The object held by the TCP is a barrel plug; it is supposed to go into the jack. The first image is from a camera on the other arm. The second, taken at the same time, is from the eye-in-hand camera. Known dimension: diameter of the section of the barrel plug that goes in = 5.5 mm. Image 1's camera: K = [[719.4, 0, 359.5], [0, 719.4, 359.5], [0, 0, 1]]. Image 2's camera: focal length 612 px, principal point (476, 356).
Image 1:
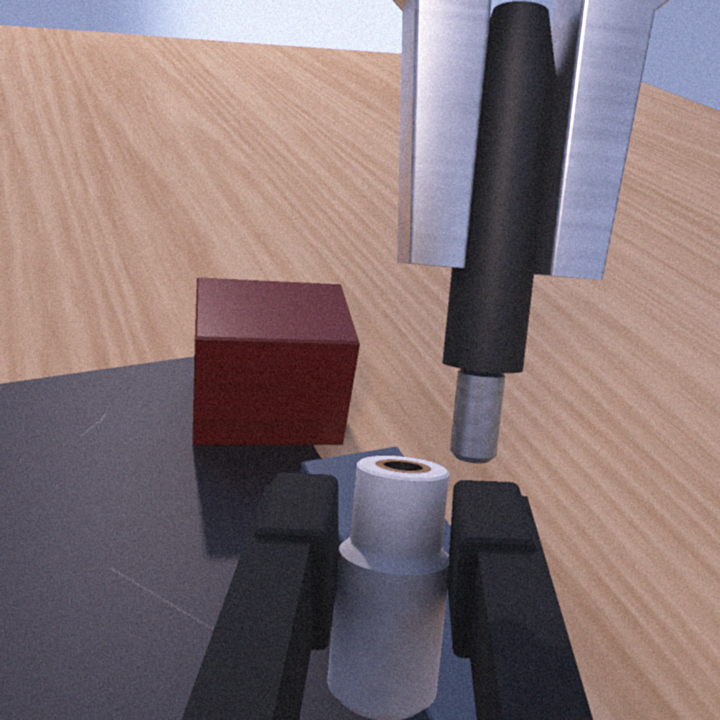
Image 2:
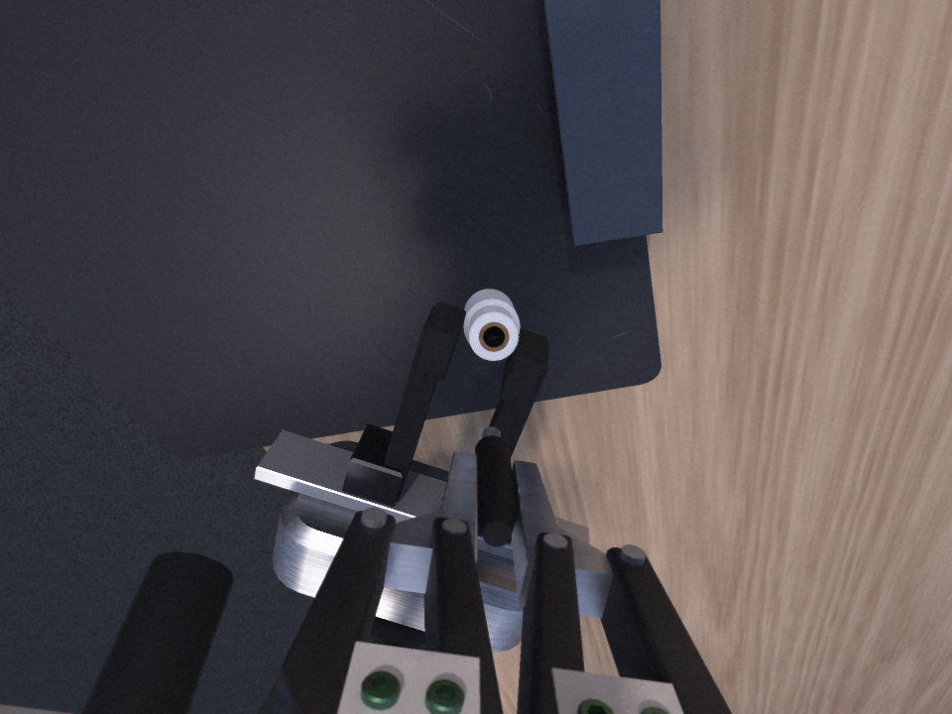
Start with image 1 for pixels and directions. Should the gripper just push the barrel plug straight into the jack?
No. Swing the barrel plug's back end 2 deg to the far side, pivoting on its tip. Move the barrel plug 9.0 mm left and 25.2 mm to the far side. Then guide it straight in.
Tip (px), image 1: (472, 458)
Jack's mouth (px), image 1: (403, 466)
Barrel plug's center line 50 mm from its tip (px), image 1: (520, 12)
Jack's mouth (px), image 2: (493, 336)
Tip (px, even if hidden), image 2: (491, 434)
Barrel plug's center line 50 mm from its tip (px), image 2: (496, 534)
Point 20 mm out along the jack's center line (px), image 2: (497, 354)
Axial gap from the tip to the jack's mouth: 7.6 mm
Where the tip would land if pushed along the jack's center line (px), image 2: (490, 424)
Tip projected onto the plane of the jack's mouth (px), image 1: (465, 521)

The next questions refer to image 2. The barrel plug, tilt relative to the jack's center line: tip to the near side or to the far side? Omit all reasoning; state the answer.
Near side
